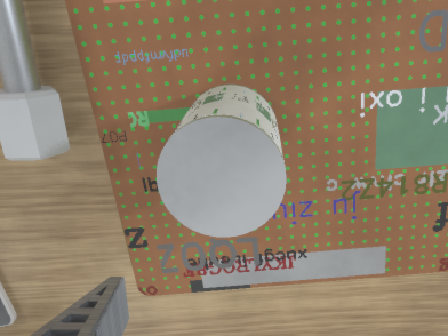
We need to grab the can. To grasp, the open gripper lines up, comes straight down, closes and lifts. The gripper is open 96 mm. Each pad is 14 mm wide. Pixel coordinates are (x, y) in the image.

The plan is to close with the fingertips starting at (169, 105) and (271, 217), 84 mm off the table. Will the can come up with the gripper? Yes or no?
Yes
